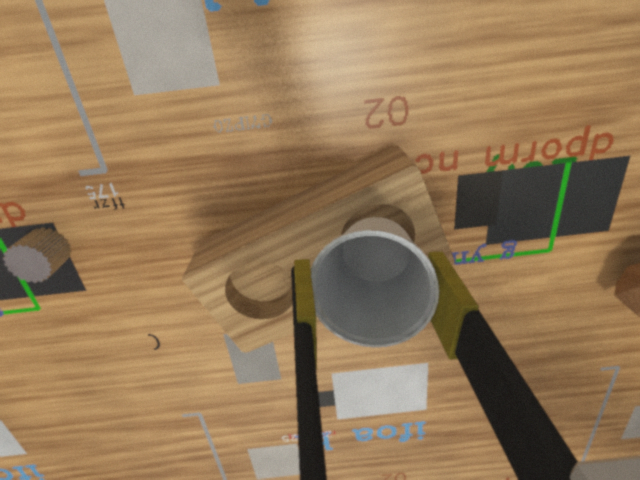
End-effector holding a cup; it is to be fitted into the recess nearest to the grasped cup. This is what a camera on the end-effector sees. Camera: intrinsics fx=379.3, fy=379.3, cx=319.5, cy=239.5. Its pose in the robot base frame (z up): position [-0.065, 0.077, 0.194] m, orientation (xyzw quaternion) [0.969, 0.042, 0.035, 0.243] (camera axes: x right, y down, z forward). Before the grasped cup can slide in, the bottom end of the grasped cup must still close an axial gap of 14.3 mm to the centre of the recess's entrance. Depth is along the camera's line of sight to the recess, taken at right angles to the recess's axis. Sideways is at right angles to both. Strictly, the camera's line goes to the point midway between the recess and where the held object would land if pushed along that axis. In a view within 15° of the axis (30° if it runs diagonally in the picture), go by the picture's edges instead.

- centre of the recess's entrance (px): (377, 238)
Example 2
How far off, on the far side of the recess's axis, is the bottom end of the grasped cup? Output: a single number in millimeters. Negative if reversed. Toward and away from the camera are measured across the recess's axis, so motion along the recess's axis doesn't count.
-2.7
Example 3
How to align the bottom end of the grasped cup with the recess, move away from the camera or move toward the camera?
away
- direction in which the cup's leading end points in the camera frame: [0.18, -0.34, 0.92]
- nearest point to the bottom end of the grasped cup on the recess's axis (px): (383, 253)
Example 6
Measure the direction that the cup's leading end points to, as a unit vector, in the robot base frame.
[0.24, -0.12, -0.96]
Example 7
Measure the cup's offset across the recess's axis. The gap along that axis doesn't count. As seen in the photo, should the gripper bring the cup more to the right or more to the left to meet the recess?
It should bring it more to the right.
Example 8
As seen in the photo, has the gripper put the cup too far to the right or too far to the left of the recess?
It has put it too far to the left.
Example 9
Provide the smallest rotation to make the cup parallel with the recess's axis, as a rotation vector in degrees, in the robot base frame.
[7, 14, 0]
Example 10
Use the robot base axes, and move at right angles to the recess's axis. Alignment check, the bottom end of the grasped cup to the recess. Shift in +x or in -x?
+x
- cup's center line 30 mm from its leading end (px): (372, 280)
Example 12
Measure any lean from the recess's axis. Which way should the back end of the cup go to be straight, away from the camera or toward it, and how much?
Away from the camera, 12.5 degrees.
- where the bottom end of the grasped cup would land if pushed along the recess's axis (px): (370, 236)
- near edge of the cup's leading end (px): (365, 218)
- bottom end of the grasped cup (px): (376, 251)
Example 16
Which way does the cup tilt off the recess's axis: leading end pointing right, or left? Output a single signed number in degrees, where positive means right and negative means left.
9.1
